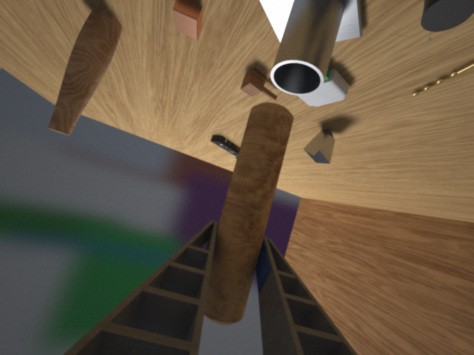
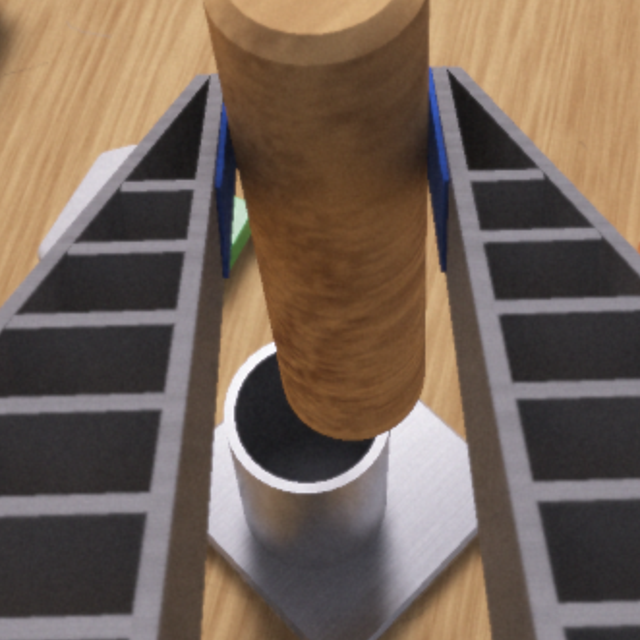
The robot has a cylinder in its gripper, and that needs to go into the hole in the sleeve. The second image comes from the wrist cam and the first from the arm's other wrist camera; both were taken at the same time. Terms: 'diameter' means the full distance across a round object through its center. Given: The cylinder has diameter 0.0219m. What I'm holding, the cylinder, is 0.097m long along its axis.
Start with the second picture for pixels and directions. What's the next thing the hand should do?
Swing the cylinder's tail end 2.1° right, pivoting on its leading end. Move the cylinder 7.7 mm left and 4.6 mm away from the camera. Then guide it straight in.
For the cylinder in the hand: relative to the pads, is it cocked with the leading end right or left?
Right
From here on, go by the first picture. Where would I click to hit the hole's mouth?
(296, 79)
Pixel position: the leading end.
(272, 112)
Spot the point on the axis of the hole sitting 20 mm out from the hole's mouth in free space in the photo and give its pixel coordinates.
(286, 113)
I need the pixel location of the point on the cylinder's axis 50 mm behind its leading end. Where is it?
(246, 208)
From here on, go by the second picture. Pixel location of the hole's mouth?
(307, 411)
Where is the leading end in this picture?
(353, 377)
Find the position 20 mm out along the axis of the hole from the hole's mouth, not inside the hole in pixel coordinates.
(303, 363)
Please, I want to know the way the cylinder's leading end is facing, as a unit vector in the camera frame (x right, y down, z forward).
[0.06, 0.55, 0.83]
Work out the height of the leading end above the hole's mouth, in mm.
24.1 mm
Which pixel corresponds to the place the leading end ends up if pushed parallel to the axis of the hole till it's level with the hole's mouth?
(354, 434)
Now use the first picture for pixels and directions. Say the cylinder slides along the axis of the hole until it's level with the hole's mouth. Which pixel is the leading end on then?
(285, 69)
